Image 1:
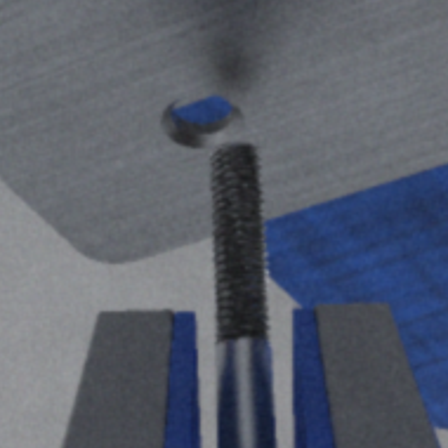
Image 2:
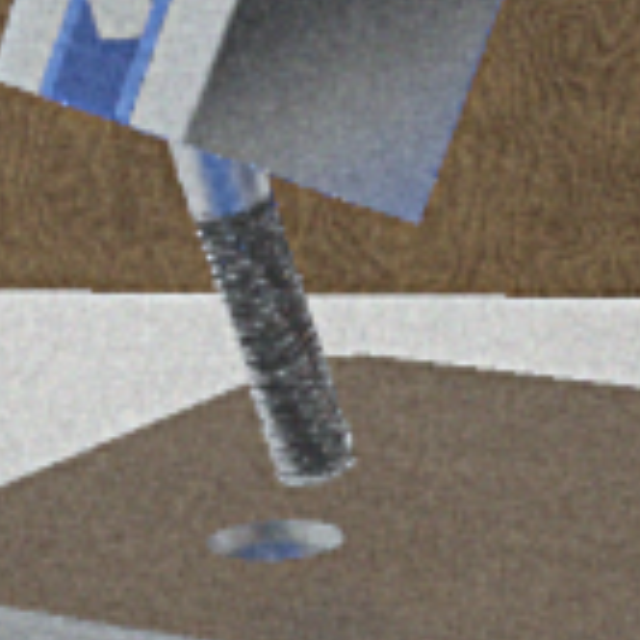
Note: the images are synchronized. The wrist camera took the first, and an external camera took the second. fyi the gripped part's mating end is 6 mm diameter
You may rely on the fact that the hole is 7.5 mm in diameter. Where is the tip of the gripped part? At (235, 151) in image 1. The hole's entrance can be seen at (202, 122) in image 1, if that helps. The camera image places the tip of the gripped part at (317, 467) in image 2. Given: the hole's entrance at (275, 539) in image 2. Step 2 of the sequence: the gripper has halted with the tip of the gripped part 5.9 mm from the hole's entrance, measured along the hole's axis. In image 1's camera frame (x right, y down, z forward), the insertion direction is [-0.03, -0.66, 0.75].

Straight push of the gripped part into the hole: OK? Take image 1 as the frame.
No. Tilt the gripped part's rear end 16° to the near side, pivoting on its leading end. Shift the gripped part 3.8 mm left and 1.8 mm to the far side. Then slide it straight in.
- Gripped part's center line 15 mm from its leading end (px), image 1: (240, 284)
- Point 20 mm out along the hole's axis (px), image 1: (202, 270)
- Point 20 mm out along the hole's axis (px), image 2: (258, 268)
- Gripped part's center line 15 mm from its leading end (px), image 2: (257, 279)
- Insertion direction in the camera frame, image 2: [0.06, 0.98, 0.20]
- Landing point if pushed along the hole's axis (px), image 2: (322, 547)
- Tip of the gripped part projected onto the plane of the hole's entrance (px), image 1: (234, 111)
